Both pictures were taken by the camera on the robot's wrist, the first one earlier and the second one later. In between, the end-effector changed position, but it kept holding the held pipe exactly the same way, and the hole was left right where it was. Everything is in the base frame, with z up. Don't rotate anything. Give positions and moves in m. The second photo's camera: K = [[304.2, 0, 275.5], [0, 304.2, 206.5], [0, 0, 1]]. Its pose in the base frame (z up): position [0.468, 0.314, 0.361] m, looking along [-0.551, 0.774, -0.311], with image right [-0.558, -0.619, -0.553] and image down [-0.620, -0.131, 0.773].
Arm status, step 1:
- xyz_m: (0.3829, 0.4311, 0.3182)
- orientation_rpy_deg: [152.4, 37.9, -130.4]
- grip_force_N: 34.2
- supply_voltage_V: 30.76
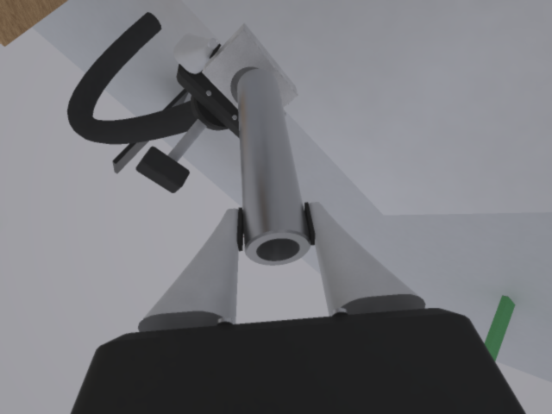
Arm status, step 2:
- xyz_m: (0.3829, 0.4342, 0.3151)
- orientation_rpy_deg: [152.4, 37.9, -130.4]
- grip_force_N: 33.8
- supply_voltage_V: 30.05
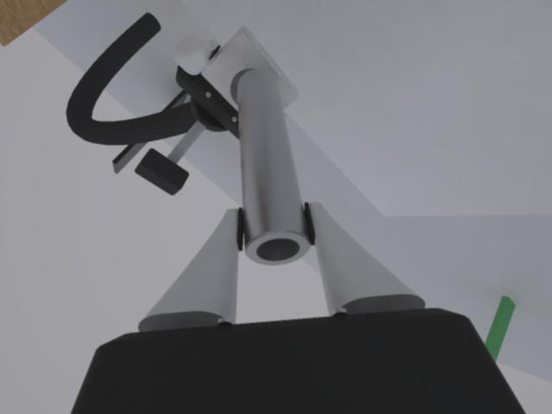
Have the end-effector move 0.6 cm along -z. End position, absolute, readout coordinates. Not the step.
(0.3829, 0.4342, 0.3091)
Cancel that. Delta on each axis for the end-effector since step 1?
(0.0000, 0.0031, -0.0031)
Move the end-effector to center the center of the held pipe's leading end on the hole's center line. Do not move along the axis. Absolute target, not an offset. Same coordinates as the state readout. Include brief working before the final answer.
Now at (0.3829, 0.4342, 0.3151)
Move by (-0.0007, 0.0049, 0.0050)
x: 0.3829 - 0.0007 = 0.3822
y: 0.4342 + 0.0049 = 0.4391
z: 0.3151 + 0.0050 = 0.3201
So: (0.3822, 0.4391, 0.3201)
